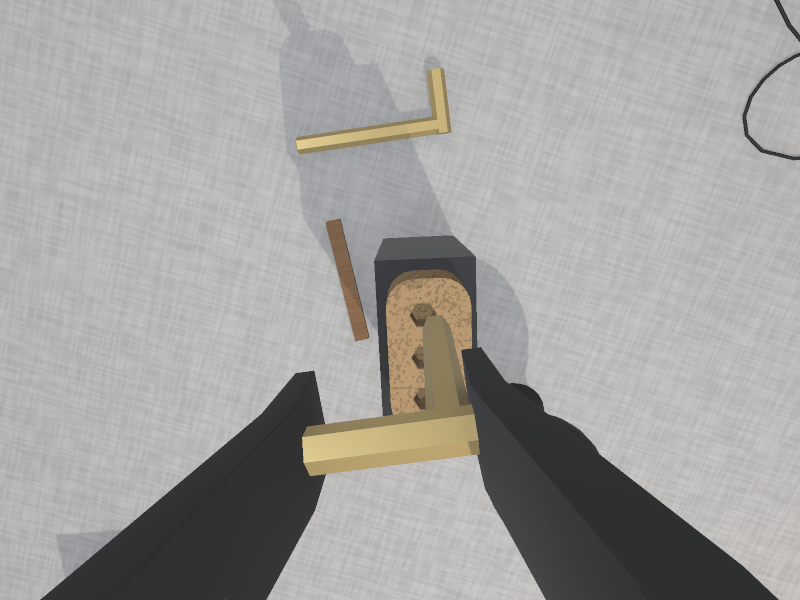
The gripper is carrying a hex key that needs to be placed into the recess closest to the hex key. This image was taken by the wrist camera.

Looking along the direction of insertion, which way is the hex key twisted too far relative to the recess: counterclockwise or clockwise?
counterclockwise
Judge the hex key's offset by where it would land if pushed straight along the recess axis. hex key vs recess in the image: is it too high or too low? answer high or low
low
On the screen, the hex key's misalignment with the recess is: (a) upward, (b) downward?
(b) downward
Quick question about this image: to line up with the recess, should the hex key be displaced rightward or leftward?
It should be displaced leftward.
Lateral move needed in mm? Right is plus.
-4 mm
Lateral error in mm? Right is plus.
4 mm
